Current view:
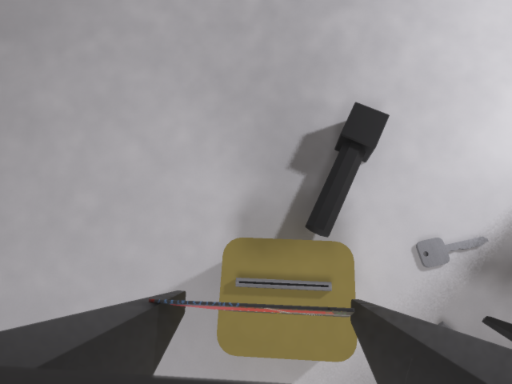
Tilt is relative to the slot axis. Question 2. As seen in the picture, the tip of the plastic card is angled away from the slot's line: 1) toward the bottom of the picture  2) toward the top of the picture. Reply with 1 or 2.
1
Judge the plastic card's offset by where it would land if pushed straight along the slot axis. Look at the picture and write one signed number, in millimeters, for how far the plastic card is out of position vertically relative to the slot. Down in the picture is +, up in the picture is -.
+16.7 mm
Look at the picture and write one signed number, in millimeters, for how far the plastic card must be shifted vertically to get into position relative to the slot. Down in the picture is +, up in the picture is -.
-16.7 mm
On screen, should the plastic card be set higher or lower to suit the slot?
higher
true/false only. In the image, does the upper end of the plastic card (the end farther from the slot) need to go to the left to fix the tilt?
false
